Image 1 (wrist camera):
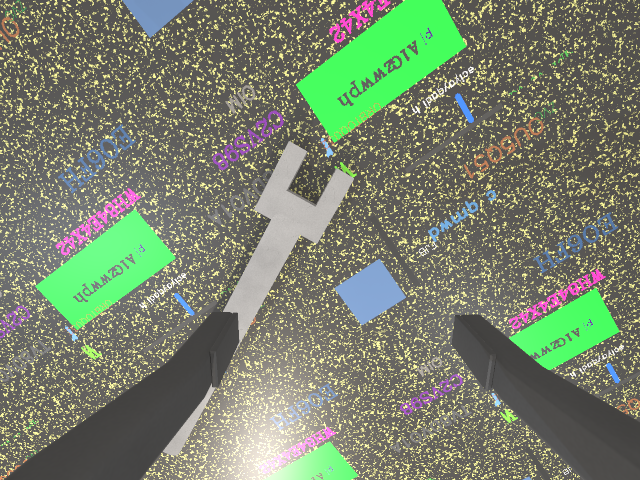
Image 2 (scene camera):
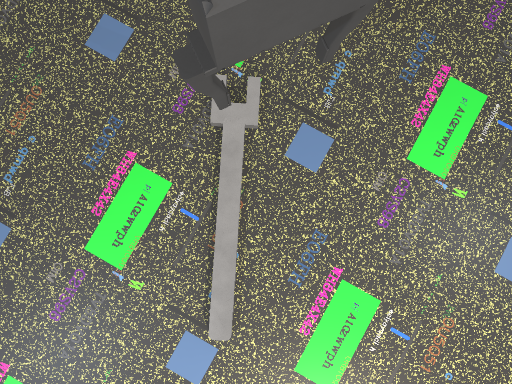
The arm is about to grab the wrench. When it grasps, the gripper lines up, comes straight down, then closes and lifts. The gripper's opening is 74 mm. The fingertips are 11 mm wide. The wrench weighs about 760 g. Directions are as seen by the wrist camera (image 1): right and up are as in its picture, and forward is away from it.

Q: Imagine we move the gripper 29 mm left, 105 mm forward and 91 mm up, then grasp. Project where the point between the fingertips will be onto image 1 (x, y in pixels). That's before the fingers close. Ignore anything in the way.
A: (291, 151)

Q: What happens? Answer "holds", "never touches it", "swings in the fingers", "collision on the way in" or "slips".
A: swings in the fingers

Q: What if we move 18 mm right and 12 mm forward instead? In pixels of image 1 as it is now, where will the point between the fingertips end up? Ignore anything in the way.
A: (390, 319)

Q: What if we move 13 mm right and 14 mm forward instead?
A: (375, 318)
